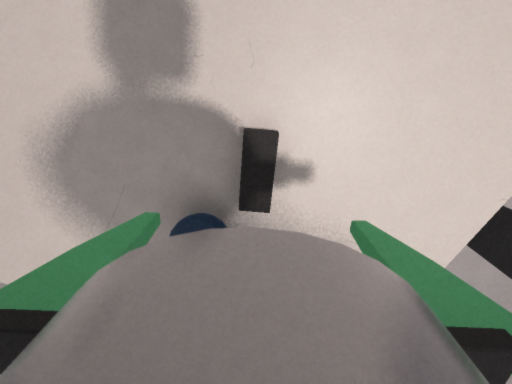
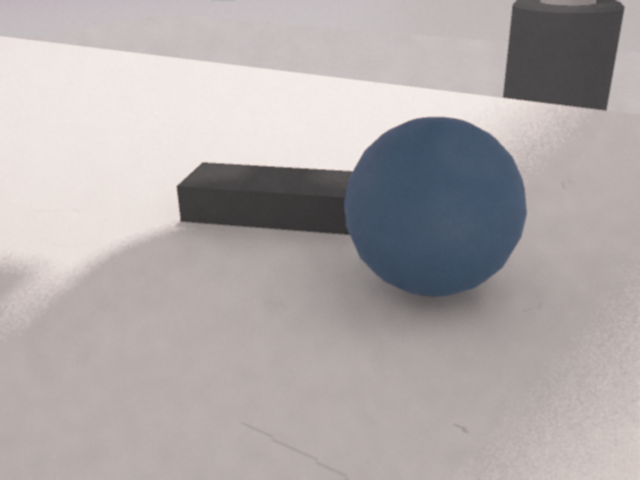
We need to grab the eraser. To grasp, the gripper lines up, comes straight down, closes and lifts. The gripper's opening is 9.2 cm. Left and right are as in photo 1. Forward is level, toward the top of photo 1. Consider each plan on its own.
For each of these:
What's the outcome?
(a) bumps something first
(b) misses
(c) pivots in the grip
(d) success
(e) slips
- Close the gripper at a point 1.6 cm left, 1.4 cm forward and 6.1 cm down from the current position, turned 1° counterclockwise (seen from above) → b
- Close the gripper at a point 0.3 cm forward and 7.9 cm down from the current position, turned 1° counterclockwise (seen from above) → a
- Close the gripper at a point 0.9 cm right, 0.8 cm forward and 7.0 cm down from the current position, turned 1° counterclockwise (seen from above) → d
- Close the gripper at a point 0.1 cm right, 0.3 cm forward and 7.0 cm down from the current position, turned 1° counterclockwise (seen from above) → d
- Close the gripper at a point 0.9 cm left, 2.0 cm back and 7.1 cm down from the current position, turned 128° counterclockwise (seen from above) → e
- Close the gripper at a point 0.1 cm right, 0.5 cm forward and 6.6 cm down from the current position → d
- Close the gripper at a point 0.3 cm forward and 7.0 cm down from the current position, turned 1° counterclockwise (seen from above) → d
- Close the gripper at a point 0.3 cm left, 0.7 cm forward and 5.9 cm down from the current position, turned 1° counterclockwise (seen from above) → b
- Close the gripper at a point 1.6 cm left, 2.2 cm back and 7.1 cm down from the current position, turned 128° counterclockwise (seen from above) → e
